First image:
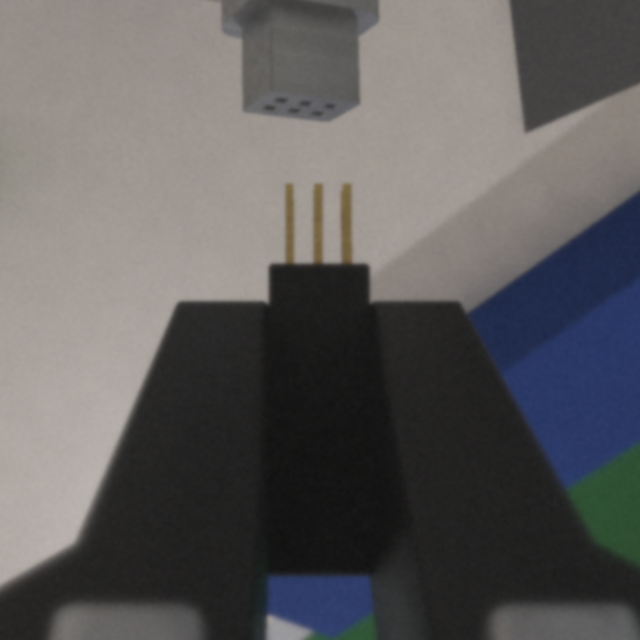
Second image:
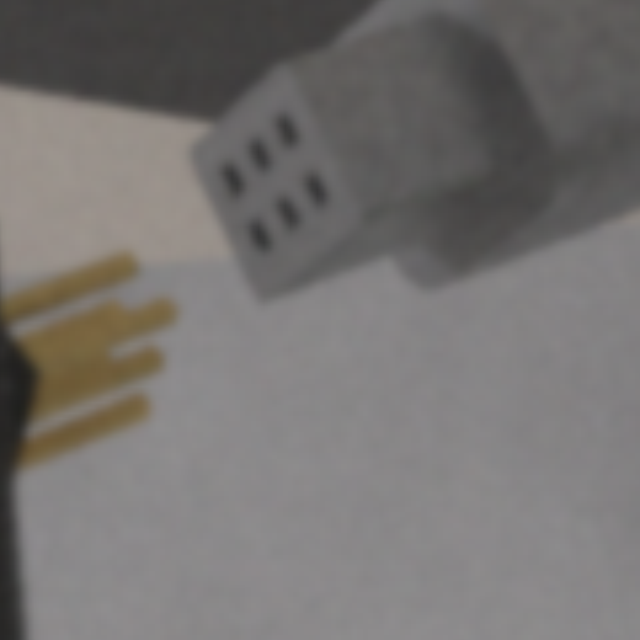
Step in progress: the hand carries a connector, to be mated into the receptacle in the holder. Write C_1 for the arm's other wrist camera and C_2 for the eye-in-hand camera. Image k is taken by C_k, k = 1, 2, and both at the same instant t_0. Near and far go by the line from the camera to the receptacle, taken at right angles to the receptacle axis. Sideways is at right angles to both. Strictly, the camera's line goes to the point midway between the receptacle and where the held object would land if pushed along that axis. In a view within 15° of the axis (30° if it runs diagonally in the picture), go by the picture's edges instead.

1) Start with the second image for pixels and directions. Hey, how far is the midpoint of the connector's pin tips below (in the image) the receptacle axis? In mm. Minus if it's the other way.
3.5

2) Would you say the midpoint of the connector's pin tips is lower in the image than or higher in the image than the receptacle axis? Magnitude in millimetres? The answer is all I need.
lower, 3.5 mm

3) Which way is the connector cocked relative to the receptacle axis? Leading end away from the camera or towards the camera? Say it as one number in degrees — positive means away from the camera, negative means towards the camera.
1

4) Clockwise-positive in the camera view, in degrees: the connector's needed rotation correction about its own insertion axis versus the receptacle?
25°

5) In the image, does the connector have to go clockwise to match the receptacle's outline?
Yes.

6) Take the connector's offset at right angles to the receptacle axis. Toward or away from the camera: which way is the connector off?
Toward the camera

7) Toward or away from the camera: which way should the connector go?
Away from the camera
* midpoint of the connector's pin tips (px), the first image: (317, 187)
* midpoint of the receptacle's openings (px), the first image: (300, 107)
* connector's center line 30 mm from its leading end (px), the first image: (319, 534)
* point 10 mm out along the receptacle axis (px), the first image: (302, 211)
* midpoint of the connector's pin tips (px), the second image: (138, 334)
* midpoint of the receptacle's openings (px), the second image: (271, 185)
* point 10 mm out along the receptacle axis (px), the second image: (64, 260)
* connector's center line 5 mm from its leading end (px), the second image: (31, 377)
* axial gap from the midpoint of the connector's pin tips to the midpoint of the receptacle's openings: 8.5 mm
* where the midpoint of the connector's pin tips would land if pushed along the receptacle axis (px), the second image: (315, 267)
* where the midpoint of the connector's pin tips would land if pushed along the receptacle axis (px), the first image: (316, 96)
